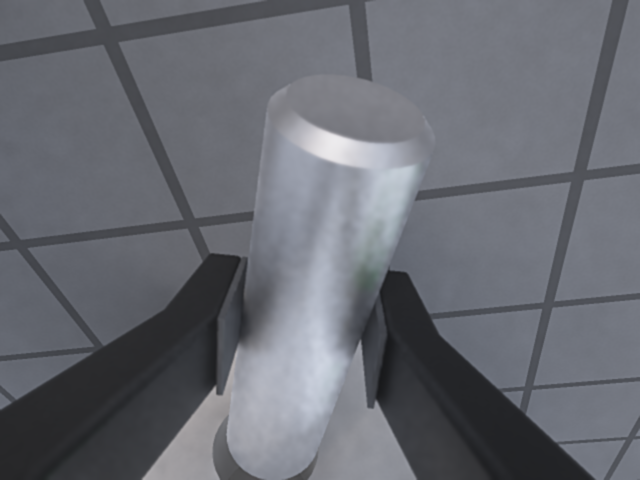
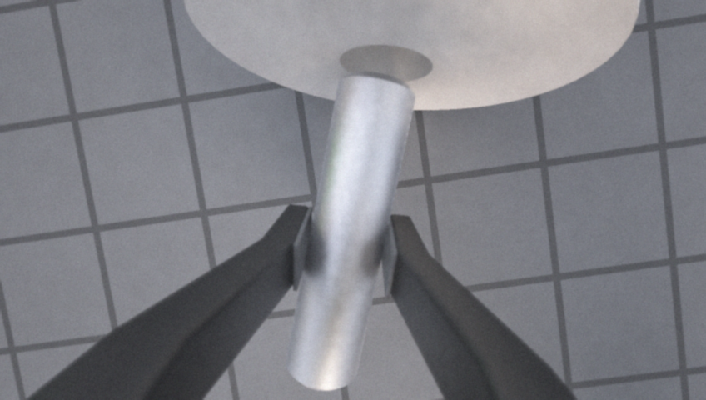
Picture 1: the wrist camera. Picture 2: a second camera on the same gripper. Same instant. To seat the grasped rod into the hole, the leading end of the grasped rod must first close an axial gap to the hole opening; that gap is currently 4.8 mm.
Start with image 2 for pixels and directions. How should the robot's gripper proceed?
Tilt the grasped rod's tail end 6° right, pivoting on its tip. Move the grasped rod 1.5 mm right. Then guide it straight in.
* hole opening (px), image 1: (266, 446)
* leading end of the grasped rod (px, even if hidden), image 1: (272, 437)
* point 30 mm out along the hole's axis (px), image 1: (267, 377)
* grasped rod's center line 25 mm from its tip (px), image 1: (288, 376)
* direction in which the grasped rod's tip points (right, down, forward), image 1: [-0.19, 0.74, 0.65]
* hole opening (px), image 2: (385, 66)
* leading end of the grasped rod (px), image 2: (378, 83)
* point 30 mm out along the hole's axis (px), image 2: (374, 176)
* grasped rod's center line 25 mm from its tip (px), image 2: (360, 174)
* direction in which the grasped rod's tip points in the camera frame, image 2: [0.20, -0.98, -0.09]
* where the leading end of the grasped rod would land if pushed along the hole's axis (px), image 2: (380, 65)
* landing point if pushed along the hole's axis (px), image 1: (272, 446)

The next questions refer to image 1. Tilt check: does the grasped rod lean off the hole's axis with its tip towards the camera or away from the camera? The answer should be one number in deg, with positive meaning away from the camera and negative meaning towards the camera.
-1
